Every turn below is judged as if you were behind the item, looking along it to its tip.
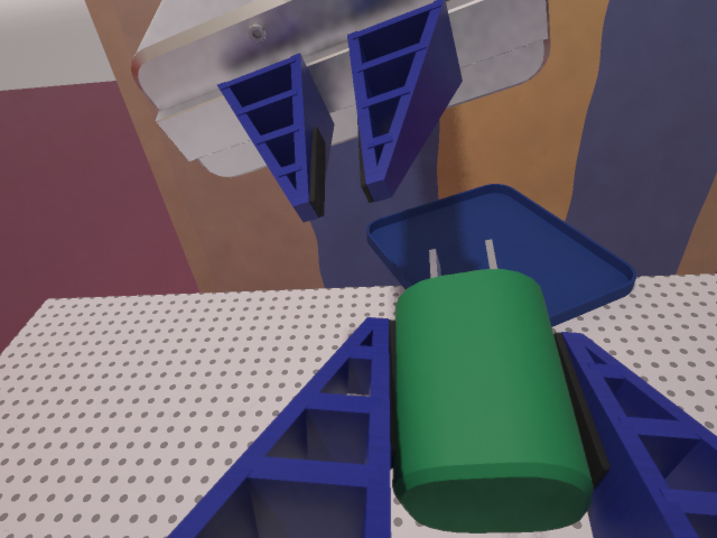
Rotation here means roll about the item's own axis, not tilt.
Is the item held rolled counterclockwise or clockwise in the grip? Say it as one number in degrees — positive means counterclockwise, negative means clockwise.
19.5
